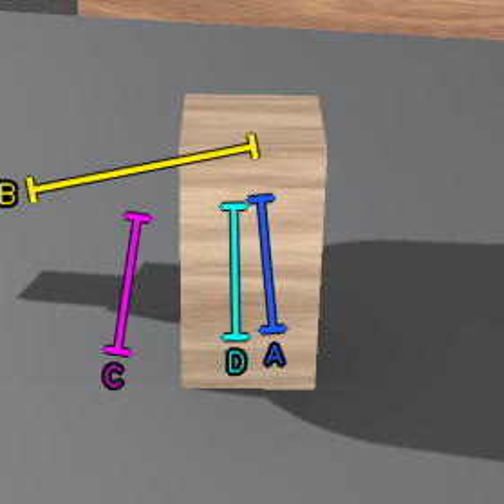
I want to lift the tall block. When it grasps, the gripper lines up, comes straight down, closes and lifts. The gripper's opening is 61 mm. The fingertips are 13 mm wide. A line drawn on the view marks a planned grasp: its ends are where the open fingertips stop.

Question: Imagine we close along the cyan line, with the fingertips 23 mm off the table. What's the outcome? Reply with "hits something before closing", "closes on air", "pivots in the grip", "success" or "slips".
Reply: success
